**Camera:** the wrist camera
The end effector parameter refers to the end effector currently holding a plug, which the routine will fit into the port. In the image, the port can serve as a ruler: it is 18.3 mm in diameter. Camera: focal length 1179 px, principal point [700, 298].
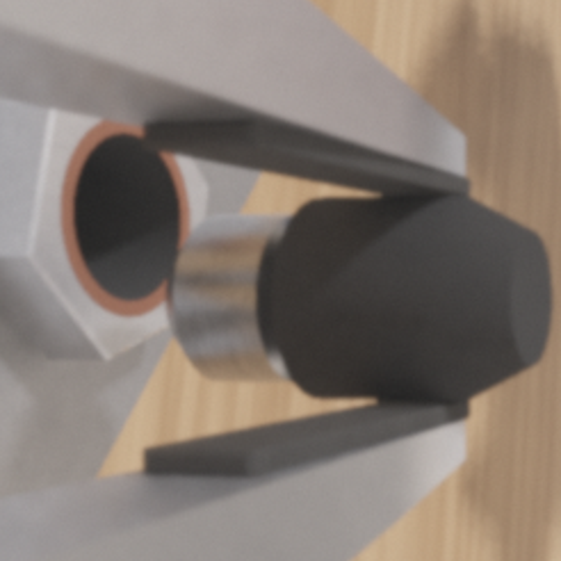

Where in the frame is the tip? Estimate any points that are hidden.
[200, 298]
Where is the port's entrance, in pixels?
[130, 217]
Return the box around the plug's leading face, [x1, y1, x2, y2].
[165, 240, 233, 356]
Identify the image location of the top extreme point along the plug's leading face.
[199, 240]
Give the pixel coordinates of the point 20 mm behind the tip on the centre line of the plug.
[379, 298]
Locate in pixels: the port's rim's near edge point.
[72, 214]
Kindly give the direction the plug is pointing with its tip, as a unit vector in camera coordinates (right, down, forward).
[-0.99, 0.00, 0.17]
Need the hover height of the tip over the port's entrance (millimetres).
9.7
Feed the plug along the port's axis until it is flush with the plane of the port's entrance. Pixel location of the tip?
[118, 298]
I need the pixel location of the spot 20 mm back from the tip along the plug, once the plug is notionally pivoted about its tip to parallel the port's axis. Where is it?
[379, 298]
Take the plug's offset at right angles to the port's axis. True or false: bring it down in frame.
False
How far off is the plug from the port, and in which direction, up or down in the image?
8.7 mm down
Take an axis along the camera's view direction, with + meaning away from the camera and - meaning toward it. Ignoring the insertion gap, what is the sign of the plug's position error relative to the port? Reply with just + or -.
-
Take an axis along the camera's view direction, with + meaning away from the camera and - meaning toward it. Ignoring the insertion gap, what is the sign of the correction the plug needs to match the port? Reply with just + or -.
+
